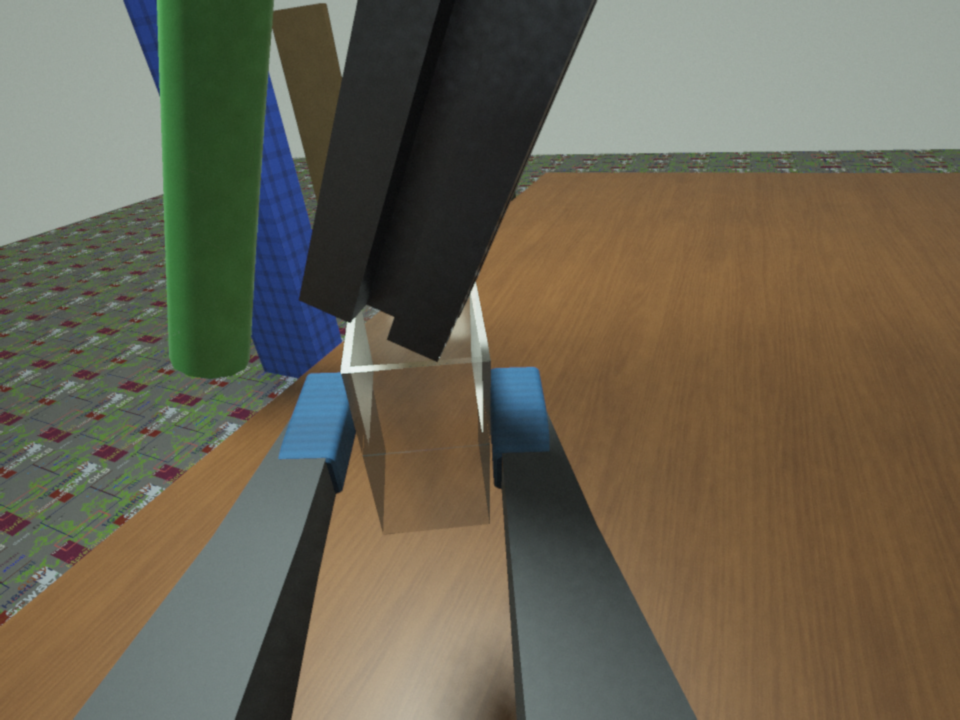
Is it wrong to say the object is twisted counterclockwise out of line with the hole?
Yes

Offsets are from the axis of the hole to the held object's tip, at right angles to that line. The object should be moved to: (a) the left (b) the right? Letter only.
b

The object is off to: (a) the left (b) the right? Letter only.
a

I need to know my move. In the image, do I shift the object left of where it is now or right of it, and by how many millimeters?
Right of it, 3.0 mm

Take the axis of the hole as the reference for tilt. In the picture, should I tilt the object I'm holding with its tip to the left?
No

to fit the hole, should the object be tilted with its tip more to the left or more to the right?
right

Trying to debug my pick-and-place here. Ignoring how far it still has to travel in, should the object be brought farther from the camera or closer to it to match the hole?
Farther

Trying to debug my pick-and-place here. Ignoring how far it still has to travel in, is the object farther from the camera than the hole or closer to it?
Closer

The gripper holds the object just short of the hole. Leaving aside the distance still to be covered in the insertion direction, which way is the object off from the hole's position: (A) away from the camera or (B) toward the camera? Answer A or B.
B
